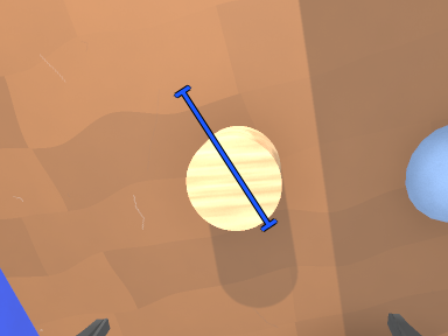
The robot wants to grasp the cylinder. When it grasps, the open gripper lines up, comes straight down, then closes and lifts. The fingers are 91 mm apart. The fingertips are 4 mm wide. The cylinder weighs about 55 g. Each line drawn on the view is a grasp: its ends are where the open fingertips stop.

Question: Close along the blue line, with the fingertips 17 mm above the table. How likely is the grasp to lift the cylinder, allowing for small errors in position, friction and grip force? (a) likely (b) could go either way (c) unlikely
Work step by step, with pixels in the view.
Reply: Open fingertips: (182, 91) and (268, 225)
Way in: clear.
The fingers overlap it by 26 mm from their tips.
Width at the pads: 51 mm
Once gripped, the pads press on it head-on.
Weight: about 55 g
Center of mass: (237, 176), 1 mm horizontally from the middle of where it's gripped
The pads can hold that.
Answer: a
